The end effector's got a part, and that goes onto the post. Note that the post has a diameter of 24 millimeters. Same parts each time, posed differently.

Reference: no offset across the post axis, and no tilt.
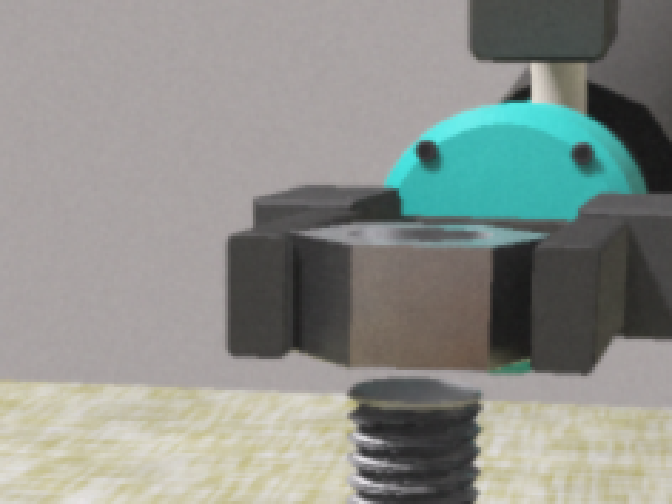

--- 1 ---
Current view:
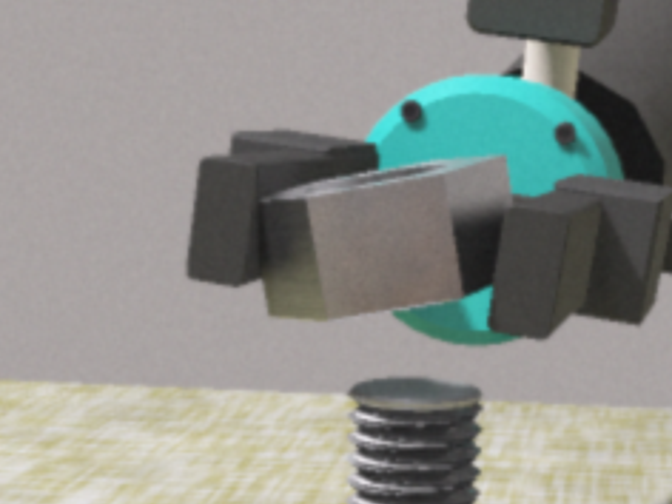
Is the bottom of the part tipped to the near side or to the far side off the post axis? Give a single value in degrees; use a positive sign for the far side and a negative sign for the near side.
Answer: 0

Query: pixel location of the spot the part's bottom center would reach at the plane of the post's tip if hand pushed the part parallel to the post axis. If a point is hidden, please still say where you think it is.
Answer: (392,386)

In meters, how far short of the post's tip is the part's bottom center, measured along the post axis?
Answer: 0.0158 m

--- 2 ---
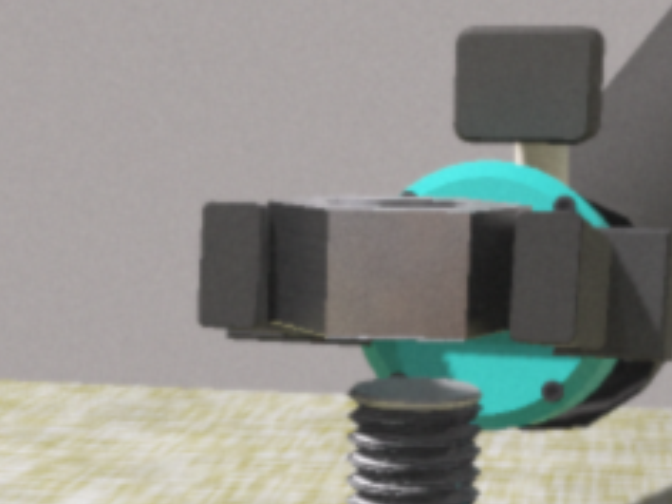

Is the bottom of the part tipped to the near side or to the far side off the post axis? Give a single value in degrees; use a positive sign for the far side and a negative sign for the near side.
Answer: -1

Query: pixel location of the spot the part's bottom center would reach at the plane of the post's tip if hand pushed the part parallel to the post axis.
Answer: (393,391)

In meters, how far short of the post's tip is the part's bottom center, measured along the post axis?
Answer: 0.0117 m

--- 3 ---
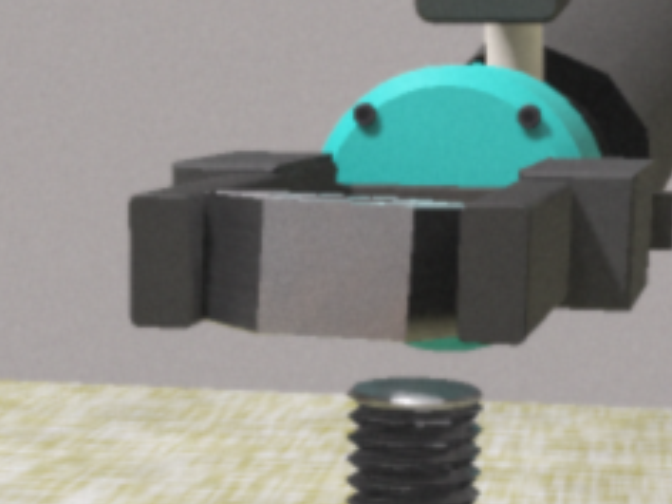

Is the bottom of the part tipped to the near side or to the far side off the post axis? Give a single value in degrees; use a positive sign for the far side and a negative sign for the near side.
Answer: -3

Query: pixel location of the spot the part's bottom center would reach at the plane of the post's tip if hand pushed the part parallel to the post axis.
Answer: (332,410)

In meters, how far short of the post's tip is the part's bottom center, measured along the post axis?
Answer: 0.0136 m

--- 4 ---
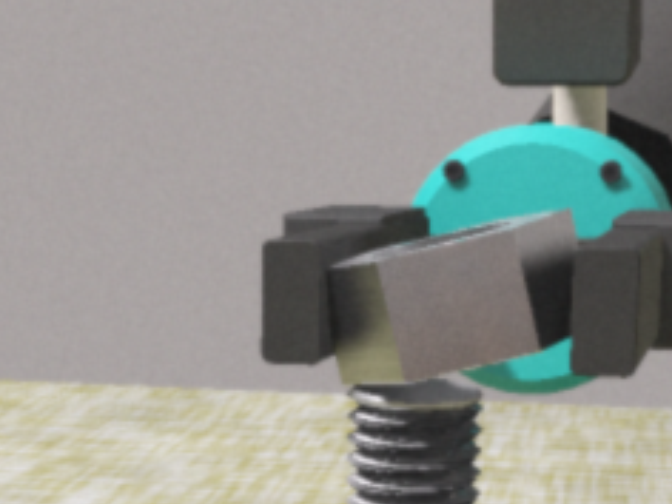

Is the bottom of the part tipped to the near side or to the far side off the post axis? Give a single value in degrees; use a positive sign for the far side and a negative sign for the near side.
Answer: -3

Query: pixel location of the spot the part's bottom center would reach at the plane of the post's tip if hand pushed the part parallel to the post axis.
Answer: (466,390)

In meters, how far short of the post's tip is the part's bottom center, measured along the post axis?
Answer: 0.0060 m

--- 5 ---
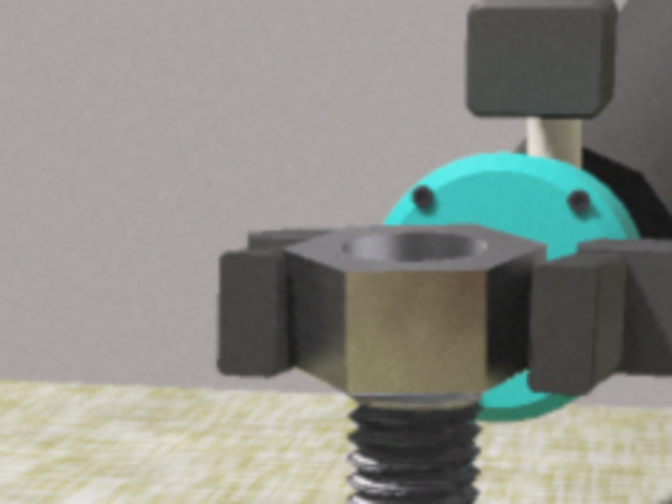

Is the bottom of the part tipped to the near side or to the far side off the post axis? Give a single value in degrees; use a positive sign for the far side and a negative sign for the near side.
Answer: 6

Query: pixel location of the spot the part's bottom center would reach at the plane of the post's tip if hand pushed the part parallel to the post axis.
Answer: (413,390)

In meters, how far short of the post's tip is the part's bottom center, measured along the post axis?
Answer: 0.0046 m

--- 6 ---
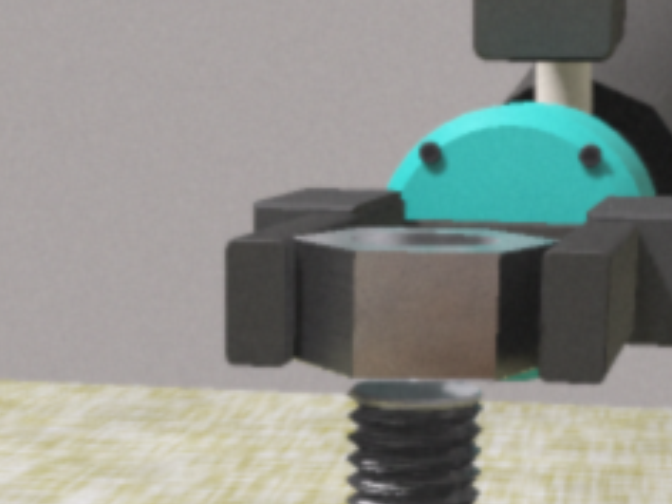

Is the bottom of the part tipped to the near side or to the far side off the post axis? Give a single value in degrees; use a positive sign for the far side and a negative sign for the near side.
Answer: 0

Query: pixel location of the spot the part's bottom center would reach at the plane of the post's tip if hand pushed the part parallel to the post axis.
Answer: (420,397)

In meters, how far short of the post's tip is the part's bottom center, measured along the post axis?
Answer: 0.0062 m

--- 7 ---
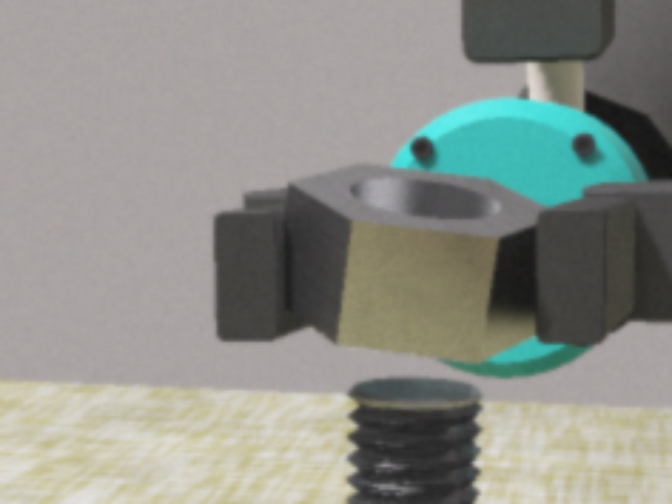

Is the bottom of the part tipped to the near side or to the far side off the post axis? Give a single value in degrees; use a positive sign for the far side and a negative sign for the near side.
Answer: 10

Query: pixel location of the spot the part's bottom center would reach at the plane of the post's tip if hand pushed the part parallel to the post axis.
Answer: (405,400)

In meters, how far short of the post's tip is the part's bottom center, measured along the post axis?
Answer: 0.0138 m
